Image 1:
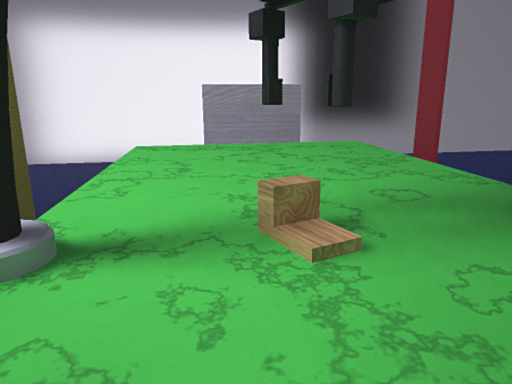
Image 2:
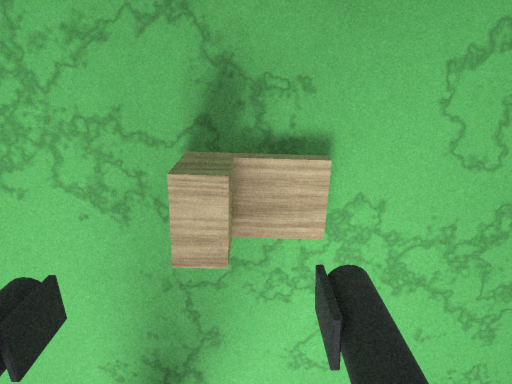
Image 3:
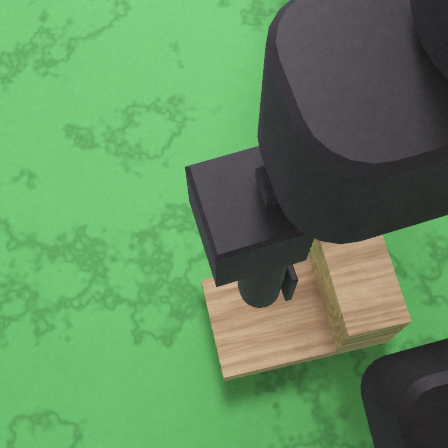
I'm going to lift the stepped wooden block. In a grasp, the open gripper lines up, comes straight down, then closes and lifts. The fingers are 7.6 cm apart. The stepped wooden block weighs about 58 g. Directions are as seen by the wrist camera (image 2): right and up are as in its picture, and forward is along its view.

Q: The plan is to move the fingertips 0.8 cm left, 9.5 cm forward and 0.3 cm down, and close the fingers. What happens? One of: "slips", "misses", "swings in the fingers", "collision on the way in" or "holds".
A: holds

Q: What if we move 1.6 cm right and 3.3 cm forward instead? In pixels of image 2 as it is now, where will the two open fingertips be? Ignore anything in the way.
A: (148, 271) and (340, 264)

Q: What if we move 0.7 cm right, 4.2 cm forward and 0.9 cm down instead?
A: (134, 288) and (314, 282)

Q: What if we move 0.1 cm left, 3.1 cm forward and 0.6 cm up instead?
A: (103, 256) and (298, 248)

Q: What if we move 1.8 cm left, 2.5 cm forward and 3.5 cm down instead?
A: (50, 370) and (255, 363)

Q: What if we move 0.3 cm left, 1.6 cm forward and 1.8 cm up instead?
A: (78, 231) and (298, 223)

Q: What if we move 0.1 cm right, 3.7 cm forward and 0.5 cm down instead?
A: (114, 282) and (301, 275)

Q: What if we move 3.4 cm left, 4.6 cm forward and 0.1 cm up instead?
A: (41, 261) and (217, 255)

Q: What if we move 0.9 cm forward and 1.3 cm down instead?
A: (78, 326) and (310, 318)
